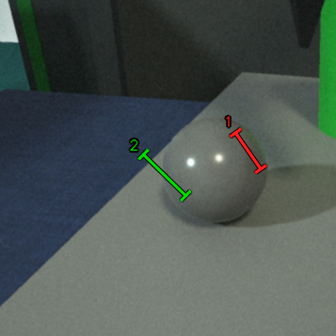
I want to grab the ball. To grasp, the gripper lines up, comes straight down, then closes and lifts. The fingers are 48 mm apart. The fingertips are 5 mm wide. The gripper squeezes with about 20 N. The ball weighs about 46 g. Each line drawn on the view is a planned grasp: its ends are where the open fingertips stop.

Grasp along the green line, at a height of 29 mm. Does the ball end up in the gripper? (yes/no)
no
